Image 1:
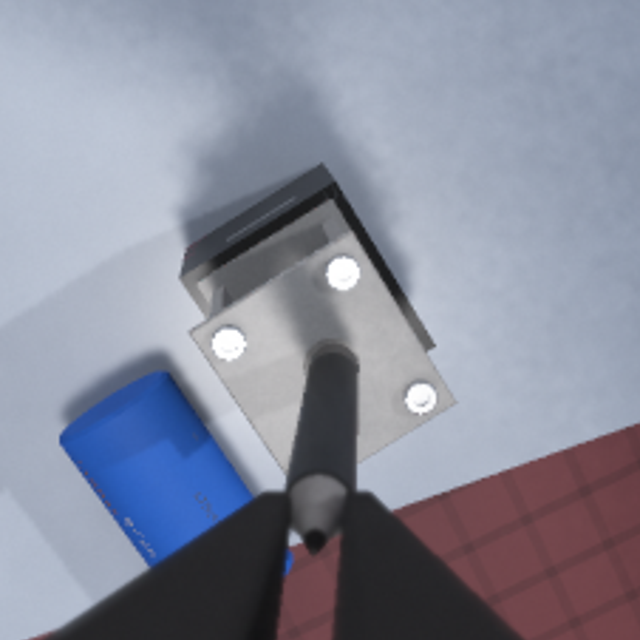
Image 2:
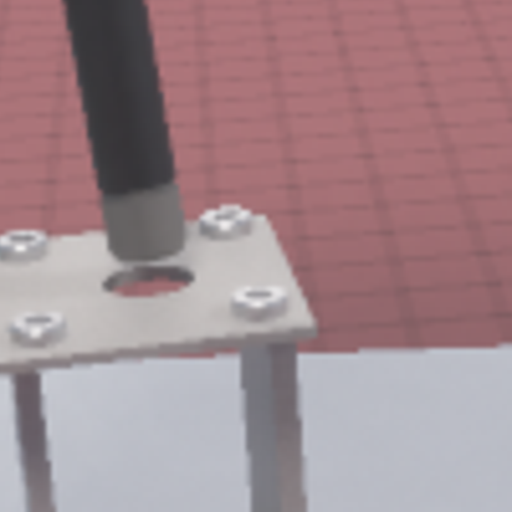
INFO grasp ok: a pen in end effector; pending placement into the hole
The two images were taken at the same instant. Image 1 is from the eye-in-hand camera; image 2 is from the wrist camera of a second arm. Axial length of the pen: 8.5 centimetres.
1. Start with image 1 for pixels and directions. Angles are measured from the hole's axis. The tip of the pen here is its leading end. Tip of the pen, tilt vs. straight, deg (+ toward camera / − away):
-4°
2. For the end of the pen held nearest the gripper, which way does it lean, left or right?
left
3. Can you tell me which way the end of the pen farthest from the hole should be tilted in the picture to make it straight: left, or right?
Right
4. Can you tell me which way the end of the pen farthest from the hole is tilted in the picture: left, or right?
Left
